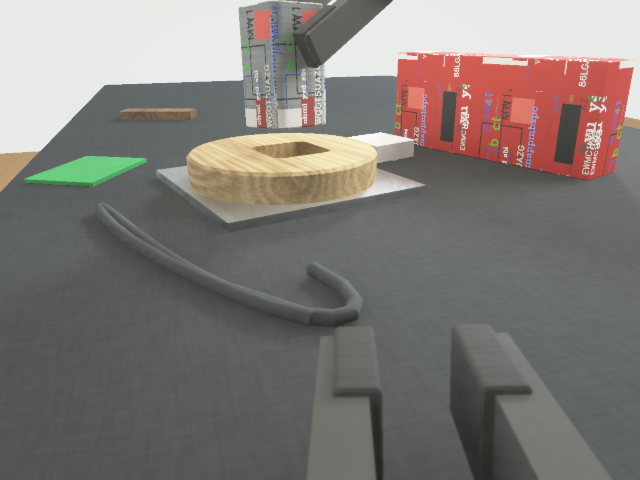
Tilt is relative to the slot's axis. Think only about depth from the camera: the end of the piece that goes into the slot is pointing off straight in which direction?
Toward the camera

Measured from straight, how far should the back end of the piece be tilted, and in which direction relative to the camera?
5°, toward the camera

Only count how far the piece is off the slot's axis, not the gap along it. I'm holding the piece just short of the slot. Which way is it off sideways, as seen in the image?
Left.

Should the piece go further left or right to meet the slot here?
right
